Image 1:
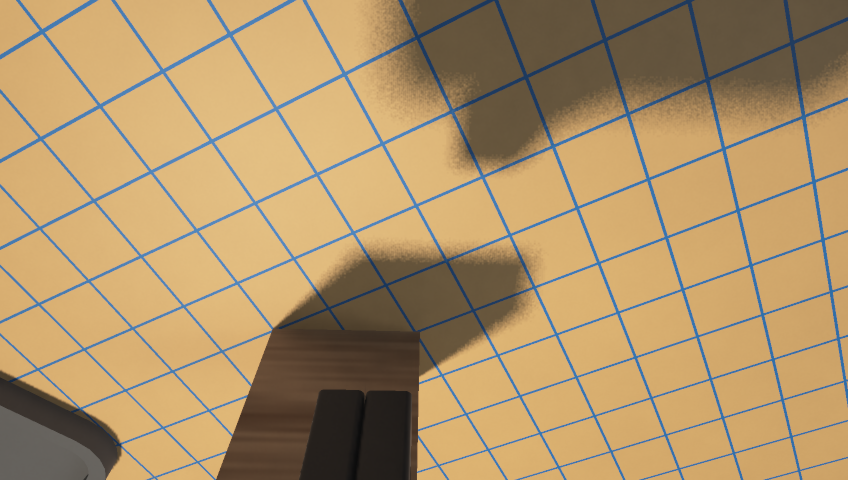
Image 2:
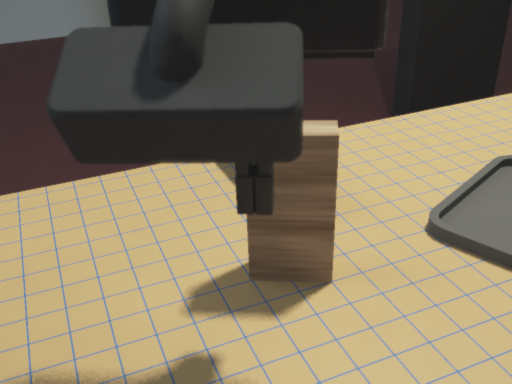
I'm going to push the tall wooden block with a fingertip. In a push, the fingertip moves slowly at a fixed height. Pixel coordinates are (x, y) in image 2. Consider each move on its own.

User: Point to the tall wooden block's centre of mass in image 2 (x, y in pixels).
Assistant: (291, 204)

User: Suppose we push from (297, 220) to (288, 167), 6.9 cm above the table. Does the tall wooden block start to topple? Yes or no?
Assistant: Yes

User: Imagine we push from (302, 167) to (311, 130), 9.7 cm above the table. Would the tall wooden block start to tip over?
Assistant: Yes
